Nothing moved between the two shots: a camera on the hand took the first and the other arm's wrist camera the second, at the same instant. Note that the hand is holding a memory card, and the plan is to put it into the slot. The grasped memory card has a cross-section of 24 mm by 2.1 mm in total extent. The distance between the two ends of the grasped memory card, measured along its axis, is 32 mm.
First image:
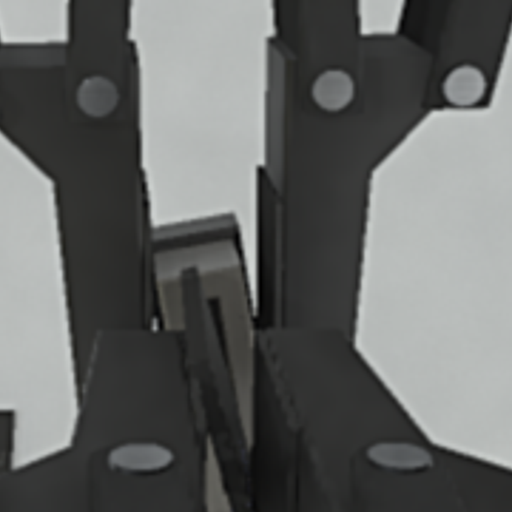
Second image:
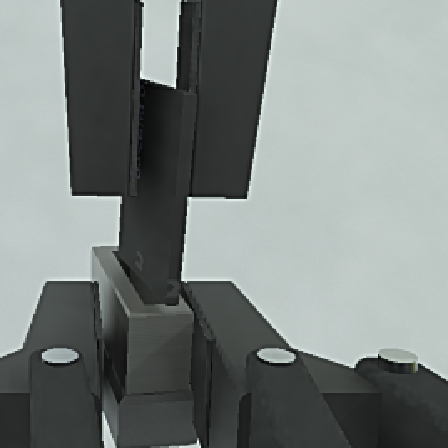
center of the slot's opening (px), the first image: (221, 397)
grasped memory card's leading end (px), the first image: (214, 359)
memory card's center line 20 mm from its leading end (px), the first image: (224, 424)
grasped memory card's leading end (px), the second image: (145, 278)
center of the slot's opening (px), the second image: (137, 274)
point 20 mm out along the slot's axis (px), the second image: (141, 163)
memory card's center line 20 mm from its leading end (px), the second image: (154, 160)
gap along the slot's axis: 1.5 mm
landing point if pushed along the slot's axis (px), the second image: (145, 287)
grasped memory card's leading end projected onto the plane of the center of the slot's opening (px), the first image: (213, 355)

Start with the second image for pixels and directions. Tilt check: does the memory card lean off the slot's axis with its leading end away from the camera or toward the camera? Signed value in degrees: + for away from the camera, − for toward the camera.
-1

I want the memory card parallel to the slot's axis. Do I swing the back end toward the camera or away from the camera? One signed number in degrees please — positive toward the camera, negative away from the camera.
1

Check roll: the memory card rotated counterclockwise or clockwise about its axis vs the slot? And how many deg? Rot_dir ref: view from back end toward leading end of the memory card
counterclockwise, 6°

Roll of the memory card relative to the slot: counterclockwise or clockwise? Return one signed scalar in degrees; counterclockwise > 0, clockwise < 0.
6

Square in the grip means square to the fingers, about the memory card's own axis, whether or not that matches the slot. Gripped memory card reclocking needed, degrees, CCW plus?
-16°

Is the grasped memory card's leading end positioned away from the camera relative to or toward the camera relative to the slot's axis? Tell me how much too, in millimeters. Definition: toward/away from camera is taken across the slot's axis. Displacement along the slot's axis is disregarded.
toward, 5.4 mm

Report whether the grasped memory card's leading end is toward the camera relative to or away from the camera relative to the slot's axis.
toward

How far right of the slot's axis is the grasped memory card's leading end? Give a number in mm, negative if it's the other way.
1.4

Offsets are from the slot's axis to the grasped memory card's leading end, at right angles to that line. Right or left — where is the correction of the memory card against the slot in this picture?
Left

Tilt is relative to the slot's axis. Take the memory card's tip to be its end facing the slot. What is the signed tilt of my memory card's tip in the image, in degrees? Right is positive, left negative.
-2°

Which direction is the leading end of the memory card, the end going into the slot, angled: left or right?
left

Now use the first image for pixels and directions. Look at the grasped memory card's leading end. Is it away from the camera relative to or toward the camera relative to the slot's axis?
toward

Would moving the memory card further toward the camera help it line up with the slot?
No
